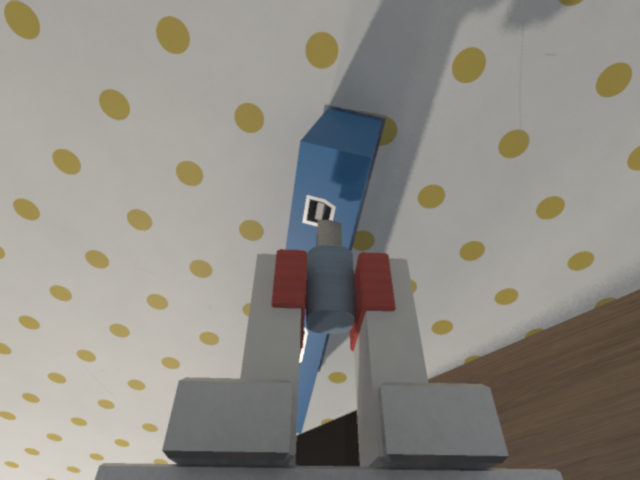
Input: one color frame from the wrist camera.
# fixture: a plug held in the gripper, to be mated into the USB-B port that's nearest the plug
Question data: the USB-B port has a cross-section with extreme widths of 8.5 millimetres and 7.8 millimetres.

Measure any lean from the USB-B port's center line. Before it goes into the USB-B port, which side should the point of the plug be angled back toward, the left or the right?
It should be angled back toward the right.

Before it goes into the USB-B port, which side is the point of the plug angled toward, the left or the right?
It's angled toward the left.

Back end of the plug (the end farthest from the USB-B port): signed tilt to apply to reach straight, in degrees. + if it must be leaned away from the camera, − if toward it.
-14°

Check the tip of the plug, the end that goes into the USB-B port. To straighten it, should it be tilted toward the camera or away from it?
Away from it

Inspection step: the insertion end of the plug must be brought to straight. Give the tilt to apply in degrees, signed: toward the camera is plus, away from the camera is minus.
-14°

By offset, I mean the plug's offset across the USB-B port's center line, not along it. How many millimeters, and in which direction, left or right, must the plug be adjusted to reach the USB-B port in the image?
4.9 mm, left

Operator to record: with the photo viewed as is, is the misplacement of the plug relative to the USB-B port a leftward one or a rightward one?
Rightward

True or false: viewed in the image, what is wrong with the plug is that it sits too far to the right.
True

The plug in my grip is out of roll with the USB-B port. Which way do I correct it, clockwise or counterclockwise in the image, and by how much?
Clockwise, by 4°.

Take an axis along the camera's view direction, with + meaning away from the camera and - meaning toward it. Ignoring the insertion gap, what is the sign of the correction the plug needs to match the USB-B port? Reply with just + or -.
+

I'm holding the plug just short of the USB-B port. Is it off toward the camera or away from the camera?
It's off toward the camera.
